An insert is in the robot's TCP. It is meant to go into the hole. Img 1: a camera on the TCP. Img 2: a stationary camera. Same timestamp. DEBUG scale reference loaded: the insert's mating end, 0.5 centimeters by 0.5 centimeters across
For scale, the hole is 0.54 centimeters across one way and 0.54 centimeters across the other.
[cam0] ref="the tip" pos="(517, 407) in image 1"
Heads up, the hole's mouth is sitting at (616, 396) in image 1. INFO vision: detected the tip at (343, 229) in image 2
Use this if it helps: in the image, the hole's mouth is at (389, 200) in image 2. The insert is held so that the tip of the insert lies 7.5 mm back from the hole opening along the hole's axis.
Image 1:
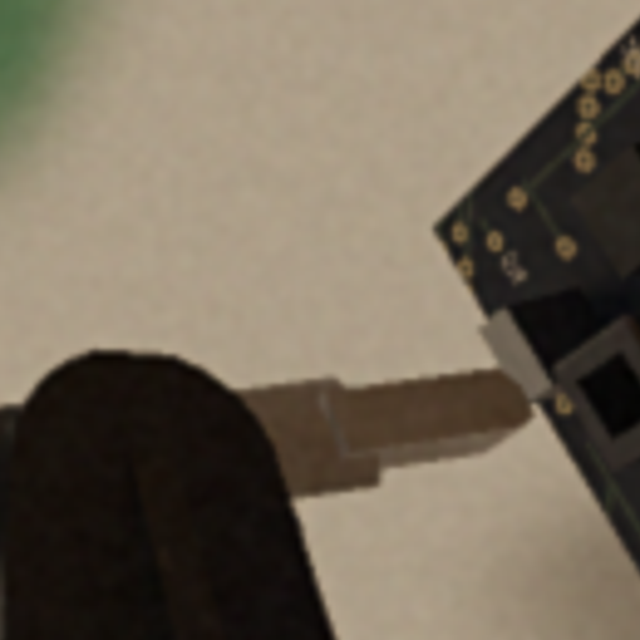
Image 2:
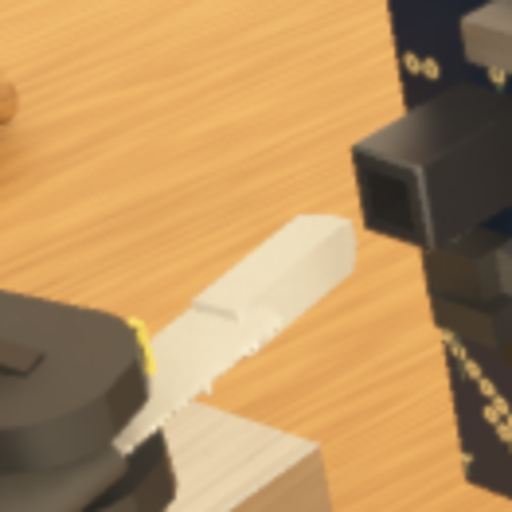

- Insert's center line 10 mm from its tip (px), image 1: (405, 423)
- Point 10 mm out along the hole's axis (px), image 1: (508, 428)
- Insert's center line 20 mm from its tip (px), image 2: (201, 345)
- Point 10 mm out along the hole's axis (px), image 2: (313, 246)
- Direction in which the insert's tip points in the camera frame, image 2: [0.49, -0.52, 0.70]
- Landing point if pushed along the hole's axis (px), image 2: (400, 195)
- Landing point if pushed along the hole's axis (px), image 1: (597, 383)

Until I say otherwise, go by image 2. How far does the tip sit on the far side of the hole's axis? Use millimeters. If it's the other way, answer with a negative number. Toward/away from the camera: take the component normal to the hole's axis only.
-1.9

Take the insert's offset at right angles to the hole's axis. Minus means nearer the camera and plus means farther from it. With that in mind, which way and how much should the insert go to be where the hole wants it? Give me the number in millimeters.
+1.9 mm

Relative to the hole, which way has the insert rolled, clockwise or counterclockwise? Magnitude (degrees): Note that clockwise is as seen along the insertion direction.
1 deg counterclockwise

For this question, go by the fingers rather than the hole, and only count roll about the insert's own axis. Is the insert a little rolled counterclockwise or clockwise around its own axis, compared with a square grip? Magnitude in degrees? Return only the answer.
0 deg

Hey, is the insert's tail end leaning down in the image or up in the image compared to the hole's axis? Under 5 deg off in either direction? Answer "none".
Down

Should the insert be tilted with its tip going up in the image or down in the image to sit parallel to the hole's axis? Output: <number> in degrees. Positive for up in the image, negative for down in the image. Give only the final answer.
-7

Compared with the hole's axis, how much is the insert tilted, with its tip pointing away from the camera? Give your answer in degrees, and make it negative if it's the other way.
+3

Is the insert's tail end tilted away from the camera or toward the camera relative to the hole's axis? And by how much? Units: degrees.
3 deg toward

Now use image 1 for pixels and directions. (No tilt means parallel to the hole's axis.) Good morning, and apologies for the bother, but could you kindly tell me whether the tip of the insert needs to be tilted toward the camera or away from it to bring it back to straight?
Toward

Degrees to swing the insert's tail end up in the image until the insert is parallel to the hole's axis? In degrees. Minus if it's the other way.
-7

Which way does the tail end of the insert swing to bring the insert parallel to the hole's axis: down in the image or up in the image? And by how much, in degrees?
7 deg down
